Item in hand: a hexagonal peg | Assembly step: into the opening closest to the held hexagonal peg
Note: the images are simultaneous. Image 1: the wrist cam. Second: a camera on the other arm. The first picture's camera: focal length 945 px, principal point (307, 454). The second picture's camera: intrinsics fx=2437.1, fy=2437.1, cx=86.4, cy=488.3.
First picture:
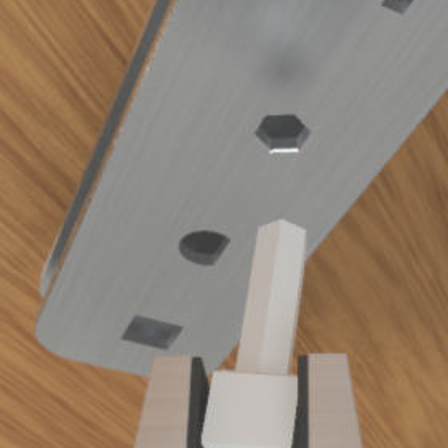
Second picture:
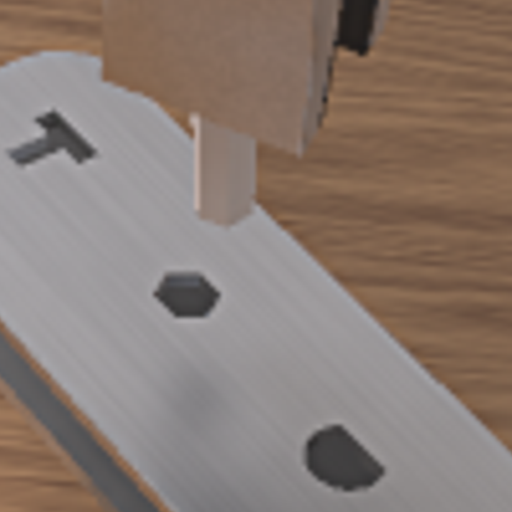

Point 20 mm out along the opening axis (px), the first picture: (280, 241)
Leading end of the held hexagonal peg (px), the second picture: (223, 203)
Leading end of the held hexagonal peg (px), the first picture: (282, 238)

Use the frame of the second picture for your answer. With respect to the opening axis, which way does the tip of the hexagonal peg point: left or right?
Right

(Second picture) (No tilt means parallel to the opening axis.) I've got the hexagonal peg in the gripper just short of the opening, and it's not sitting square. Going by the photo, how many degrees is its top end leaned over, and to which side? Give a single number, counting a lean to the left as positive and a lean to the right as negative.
5.5°
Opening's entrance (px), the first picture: (282, 133)
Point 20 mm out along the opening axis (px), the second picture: (203, 178)
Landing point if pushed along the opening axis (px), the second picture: (209, 301)

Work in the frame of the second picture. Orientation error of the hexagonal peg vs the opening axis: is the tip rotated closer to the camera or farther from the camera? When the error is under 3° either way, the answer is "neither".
Farther

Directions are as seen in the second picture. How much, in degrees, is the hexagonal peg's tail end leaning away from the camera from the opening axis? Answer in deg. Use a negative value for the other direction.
-4.1

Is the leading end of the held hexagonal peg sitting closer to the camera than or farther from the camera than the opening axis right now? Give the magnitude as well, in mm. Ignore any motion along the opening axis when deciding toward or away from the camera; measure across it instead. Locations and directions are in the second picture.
Closer, 1 mm

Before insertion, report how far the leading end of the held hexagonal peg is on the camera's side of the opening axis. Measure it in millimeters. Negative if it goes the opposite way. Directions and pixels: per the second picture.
1
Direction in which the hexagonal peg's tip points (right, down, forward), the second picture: [0.04, 0.58, 0.81]
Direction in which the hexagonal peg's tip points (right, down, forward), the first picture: [0.10, -0.88, 0.47]
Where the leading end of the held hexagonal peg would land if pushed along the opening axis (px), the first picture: (284, 147)
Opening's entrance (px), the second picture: (187, 293)
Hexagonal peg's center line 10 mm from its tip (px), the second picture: (224, 145)
